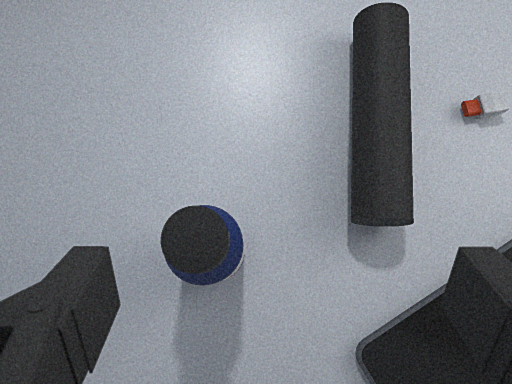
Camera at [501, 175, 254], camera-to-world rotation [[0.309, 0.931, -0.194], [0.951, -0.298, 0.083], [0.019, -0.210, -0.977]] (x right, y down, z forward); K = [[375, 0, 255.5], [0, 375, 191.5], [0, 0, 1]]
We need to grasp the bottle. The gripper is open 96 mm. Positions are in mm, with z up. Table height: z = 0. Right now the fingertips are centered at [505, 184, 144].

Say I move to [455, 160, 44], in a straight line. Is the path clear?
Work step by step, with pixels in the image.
Path of the gripper's tip: [283, 276] to [198, 202]
Height above the table: 144 mm to 44 mm
After 97 mm, the body of the gripper hits the bottle at [195, 273].
Answer: No.
